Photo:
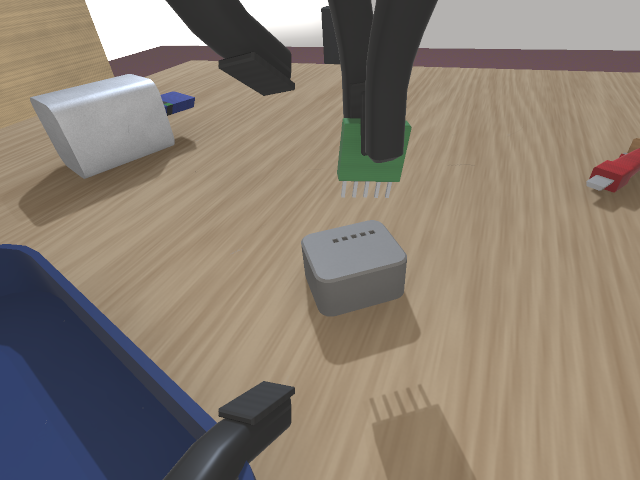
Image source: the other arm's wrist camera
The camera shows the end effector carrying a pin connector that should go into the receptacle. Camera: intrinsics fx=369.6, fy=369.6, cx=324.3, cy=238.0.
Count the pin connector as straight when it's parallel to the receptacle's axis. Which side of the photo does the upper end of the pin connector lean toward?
The right.
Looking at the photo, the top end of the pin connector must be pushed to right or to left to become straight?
left
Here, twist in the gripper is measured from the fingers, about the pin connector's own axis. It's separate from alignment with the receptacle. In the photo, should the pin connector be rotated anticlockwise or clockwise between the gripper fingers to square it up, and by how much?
It should be rotated 12° anticlockwise between the fingers.
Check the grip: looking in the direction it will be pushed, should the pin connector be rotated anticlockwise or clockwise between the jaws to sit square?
It should be rotated anticlockwise between the jaws.
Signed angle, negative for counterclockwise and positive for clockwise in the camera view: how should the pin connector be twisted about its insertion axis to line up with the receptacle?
-12°
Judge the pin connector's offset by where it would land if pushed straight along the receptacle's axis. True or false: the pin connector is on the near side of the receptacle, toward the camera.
True
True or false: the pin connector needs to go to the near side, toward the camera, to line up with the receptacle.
False
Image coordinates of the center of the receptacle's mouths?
[353, 236]
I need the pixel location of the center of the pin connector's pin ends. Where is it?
[364, 196]
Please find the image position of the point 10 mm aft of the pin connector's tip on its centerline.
[369, 167]
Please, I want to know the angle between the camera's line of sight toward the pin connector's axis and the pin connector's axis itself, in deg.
60
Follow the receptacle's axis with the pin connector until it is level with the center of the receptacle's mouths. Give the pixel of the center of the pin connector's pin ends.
[364, 248]
